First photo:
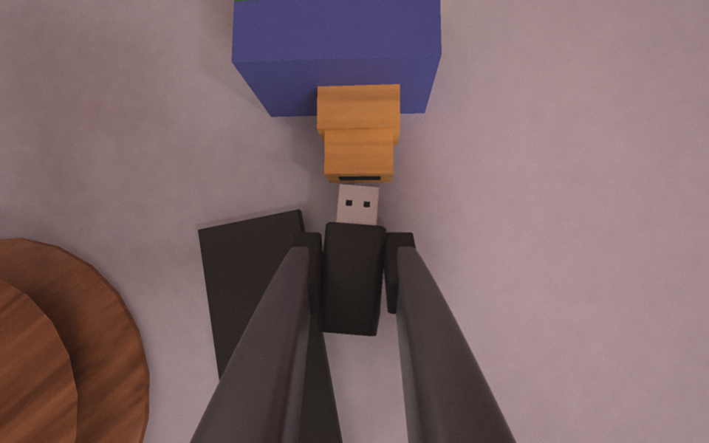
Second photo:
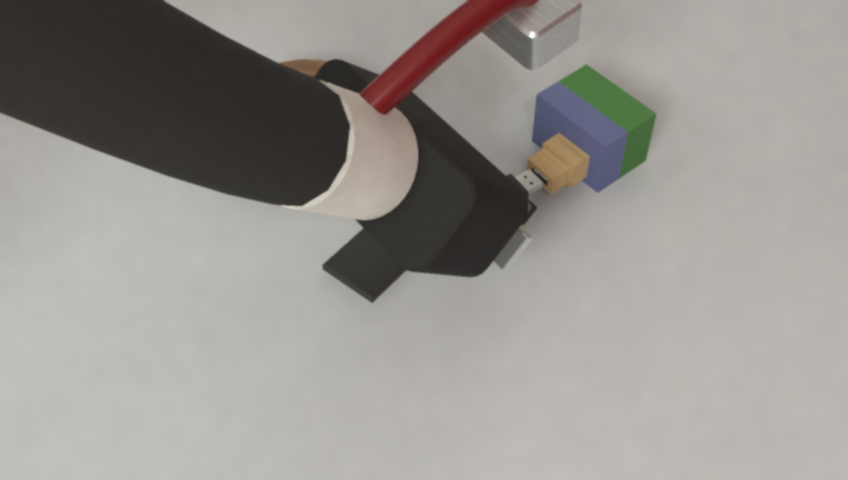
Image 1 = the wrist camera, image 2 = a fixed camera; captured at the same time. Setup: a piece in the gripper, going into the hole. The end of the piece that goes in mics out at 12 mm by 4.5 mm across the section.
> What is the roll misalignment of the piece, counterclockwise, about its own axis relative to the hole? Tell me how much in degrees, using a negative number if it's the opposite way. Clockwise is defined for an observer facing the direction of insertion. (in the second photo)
-4.0
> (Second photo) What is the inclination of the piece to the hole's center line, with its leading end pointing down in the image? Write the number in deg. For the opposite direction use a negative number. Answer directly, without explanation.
4.4
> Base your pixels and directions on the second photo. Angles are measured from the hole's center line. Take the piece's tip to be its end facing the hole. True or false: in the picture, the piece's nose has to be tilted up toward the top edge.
True
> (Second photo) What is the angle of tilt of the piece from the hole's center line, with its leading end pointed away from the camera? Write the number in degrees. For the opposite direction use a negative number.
-1.5
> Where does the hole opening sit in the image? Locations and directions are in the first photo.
(359, 178)
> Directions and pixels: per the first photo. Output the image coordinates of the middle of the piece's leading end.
(359, 186)
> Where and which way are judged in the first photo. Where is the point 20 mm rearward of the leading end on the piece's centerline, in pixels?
(353, 252)
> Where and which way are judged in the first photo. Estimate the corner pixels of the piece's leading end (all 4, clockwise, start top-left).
(339, 183), (379, 186), (378, 189), (339, 186)
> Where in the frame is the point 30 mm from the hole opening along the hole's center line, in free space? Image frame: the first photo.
(359, 277)
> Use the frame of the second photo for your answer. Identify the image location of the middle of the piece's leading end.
(535, 178)
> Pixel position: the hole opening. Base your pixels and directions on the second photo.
(539, 176)
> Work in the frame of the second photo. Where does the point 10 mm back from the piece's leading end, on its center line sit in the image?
(521, 185)
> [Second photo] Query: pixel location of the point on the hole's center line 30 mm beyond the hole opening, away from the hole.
(499, 202)
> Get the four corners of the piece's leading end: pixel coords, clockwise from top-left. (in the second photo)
(529, 168), (543, 182), (542, 188), (528, 174)
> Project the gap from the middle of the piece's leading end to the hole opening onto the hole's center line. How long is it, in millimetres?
2.6 mm
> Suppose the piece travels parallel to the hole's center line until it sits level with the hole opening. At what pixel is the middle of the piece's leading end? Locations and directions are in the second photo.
(539, 176)
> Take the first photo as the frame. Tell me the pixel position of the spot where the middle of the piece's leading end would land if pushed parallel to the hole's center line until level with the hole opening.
(359, 178)
